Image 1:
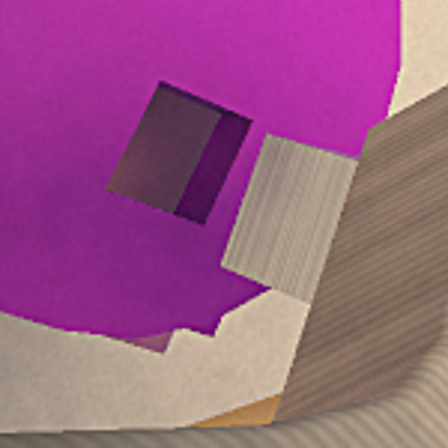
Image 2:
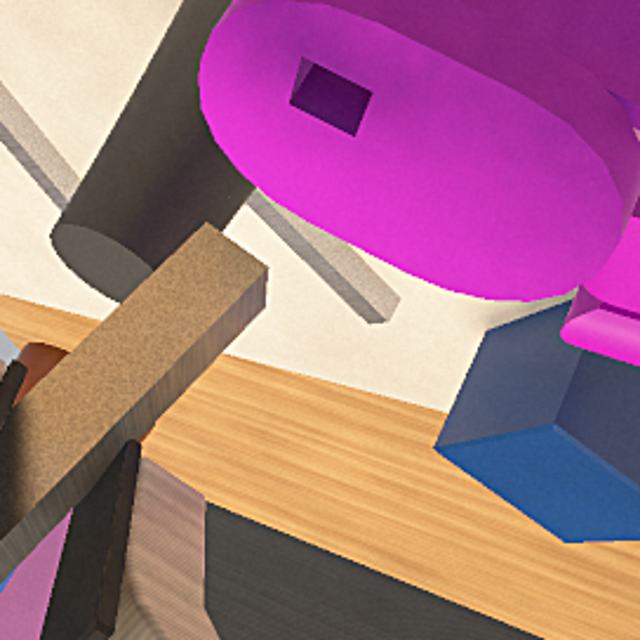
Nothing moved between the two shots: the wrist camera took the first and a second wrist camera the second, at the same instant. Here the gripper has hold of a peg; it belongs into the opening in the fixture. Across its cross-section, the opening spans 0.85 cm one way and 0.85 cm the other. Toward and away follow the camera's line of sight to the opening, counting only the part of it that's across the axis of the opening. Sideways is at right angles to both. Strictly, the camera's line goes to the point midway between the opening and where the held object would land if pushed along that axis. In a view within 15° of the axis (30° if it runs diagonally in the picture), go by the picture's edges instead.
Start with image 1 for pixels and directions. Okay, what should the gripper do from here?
Swing the peg's back end 13° towards the camera, pivoting on its tip. Turn it 8° clockwise, as seen from its back end. Move the peg 1.4 mm up in the image and 1.0 mm away from the camera. Then push it straight in.
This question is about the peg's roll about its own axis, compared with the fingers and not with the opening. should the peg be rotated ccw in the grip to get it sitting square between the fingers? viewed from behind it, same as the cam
no
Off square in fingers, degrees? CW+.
-28°
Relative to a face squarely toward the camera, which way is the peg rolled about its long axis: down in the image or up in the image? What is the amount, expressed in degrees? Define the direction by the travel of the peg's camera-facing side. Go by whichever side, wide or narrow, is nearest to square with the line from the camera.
6° down
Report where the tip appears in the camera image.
(293, 208)
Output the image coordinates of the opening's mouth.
(182, 153)
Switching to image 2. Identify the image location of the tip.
(236, 265)
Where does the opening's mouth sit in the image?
(329, 98)
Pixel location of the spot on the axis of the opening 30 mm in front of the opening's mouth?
(198, 316)
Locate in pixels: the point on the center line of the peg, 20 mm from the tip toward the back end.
(94, 408)
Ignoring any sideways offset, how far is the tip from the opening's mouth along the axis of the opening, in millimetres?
24.0 mm
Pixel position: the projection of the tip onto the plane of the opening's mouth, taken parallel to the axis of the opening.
(339, 93)
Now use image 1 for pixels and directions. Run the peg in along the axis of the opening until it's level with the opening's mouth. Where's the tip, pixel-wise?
(162, 168)
